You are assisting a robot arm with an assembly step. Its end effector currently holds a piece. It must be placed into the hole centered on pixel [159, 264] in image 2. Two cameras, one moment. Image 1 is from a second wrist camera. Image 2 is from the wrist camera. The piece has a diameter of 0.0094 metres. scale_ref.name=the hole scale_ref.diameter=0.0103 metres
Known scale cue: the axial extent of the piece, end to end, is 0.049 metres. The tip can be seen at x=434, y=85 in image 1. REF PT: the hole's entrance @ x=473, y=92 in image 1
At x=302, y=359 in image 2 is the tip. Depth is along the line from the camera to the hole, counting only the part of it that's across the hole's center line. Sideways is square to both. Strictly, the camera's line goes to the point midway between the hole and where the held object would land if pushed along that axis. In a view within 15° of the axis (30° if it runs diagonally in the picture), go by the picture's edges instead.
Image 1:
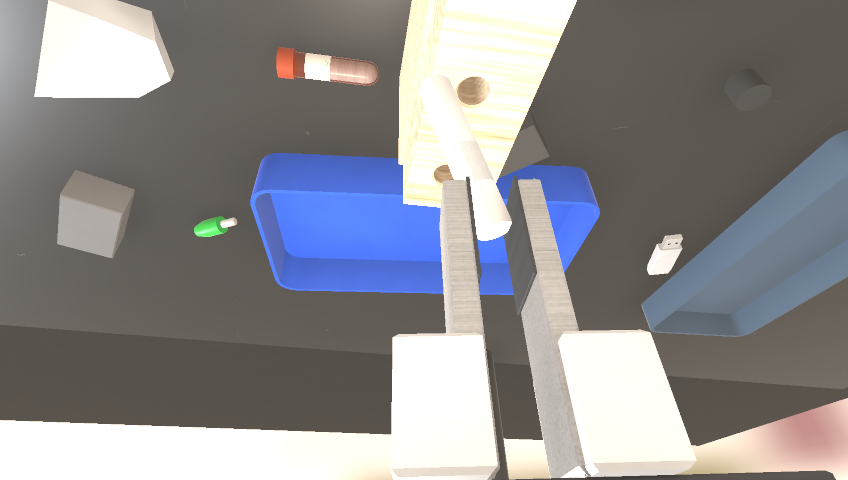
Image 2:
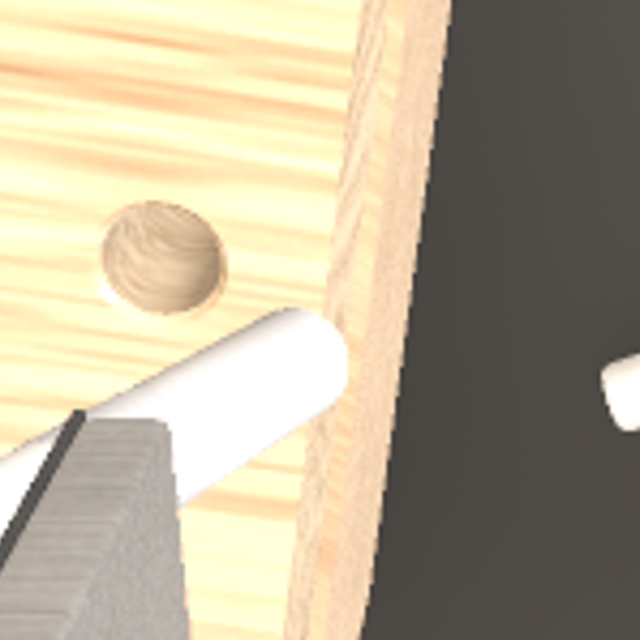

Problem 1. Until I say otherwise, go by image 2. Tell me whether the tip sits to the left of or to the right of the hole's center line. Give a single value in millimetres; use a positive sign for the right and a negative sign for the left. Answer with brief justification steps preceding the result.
Tip at x=302, y=359, hole at x=159, y=264
Gap along the axis ≈ 5.5 mm
Pushed straight in, it lands at x=313, y=329
Its miss has a component of 167.3 px to the right
Scale that way ≈ 11.83 px/mm
Offset = 167.3 / 11.83 = 14.1 mm
Final answer: +14.1
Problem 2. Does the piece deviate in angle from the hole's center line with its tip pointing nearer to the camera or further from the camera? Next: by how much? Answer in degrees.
3 degrees further
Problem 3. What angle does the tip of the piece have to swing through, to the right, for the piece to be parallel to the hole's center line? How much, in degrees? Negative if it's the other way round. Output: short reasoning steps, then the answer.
Tip at x=302, y=359
20 mm back along its center line: x=181, y=431
If it were straight, that would be at x=255, y=485
The difference has a component of 89.7 px to the left
At about 13.59 px/mm, that's 89.7 / 13.59 = 6.6 mm
Its tail end leans asin(6.6 / 20) = 19° that way, so its tip points to the right
Final answer: -19
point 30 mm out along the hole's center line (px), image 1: x=484, y=159
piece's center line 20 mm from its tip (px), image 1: x=456, y=138
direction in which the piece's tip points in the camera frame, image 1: [-0.30, -0.87, 0.41]
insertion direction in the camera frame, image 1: [-0.03, -0.80, 0.60]
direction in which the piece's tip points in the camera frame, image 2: [0.27, -0.13, 0.95]
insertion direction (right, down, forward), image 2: [0.00, -0.33, 0.94]
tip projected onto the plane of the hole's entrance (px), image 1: x=433, y=74
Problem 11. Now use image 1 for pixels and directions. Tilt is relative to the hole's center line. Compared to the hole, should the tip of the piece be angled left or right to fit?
Right.
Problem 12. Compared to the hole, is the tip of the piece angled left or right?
Left.
